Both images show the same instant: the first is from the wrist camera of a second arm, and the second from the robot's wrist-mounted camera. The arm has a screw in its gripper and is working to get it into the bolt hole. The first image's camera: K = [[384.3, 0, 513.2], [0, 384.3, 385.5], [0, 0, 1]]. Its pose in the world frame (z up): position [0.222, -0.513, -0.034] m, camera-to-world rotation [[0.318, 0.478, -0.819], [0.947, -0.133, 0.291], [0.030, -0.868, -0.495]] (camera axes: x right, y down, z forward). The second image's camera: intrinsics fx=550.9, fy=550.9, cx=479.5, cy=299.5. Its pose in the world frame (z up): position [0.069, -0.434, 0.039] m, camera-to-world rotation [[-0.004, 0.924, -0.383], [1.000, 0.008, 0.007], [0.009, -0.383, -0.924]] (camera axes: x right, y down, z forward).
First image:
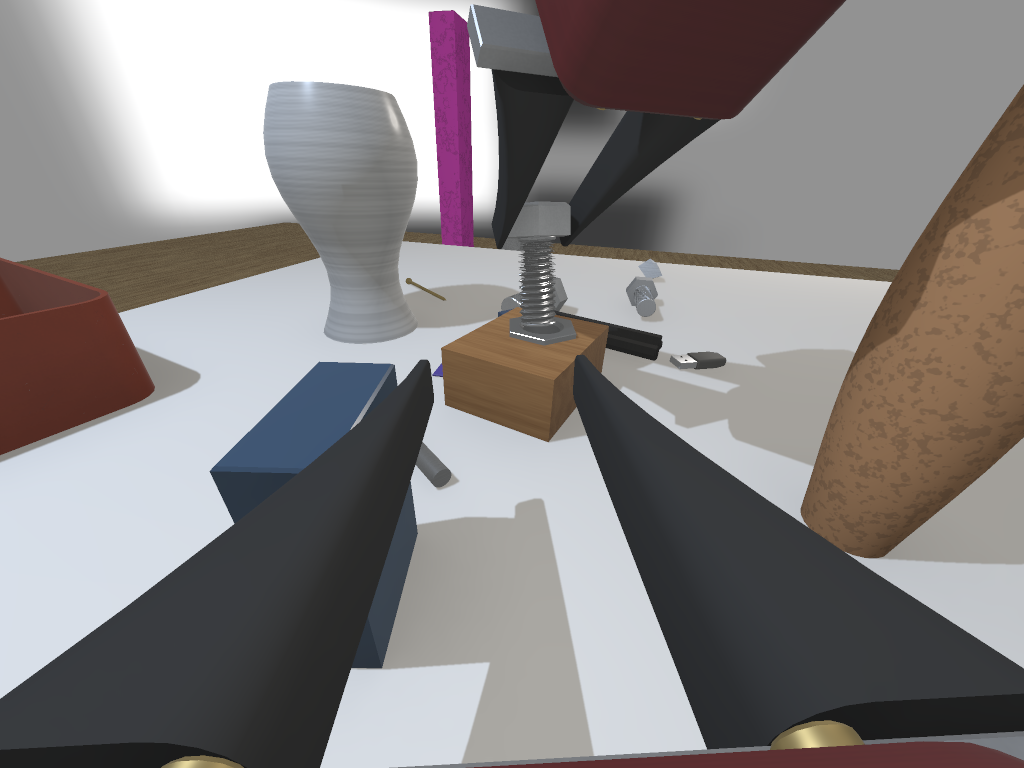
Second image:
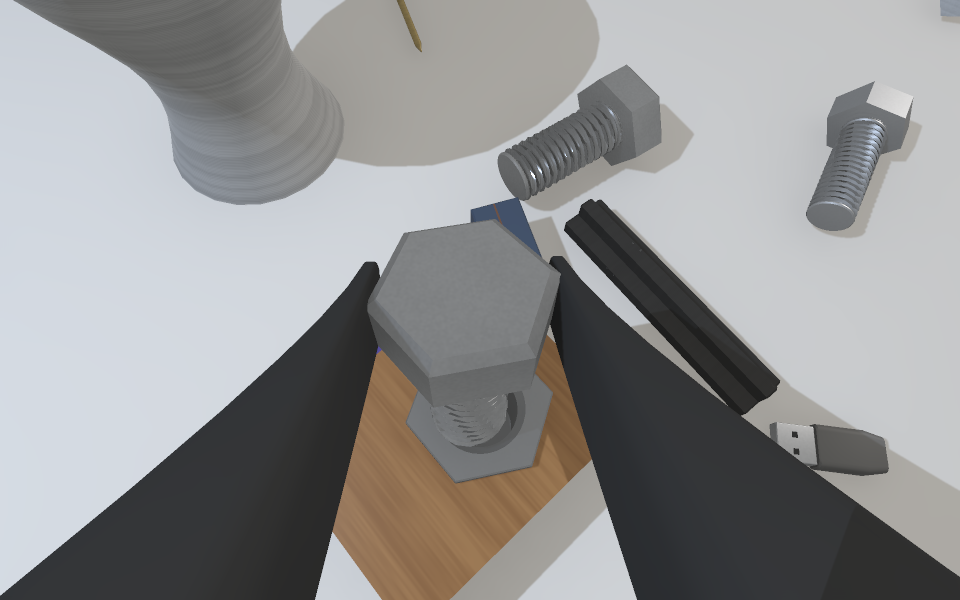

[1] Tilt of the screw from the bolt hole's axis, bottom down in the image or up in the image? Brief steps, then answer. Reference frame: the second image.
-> Bottom at (468, 411)
50 mm back along its center line: (465, 309)
If it were straight, that would be at (466, 356)
The difference has a component of 48.9 px up in the image
At about 5.14 px/mm, that's 48.9 / 5.14 = 9.5 mm
Its tail end leans asin(9.5 / 50) = 11° that way, so its bottom points down in the image
Final answer: down

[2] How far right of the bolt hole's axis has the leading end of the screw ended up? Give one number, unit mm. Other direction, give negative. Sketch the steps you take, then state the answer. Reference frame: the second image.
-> Bottom at (468, 411), bolt hole at (480, 407)
Gap along the axis ≈ 1.9 mm
Pushed straight in, it lands at (469, 412)
Its miss has a component of 11.1 px left
Scale that way ≈ 3.74 px/mm
Offset = 11.1 / 3.74 = 3.0 mm
Final answer: -3.0

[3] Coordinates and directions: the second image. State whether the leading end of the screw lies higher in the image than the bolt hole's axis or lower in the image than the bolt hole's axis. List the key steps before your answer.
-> Bottom at (468, 411), bolt hole at (480, 407)
Gap along the axis ≈ 1.9 mm
Pushed straight in, it lands at (469, 412)
Its miss has a component of 5.5 px down in the image
Scale that way ≈ 3.74 px/mm
Offset = 5.5 / 3.74 = 1.5 mm
Final answer: lower
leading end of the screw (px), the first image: (537, 323)
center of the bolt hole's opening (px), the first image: (541, 325)
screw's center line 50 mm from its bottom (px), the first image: (536, 223)
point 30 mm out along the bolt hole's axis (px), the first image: (545, 269)
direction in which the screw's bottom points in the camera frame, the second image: [0.00, 0.55, 0.83]
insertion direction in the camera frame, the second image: [-0.01, 0.38, 0.92]
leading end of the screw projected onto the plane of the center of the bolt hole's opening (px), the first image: (537, 327)

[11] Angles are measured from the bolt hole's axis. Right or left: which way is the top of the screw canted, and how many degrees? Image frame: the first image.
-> Left, 5 degrees
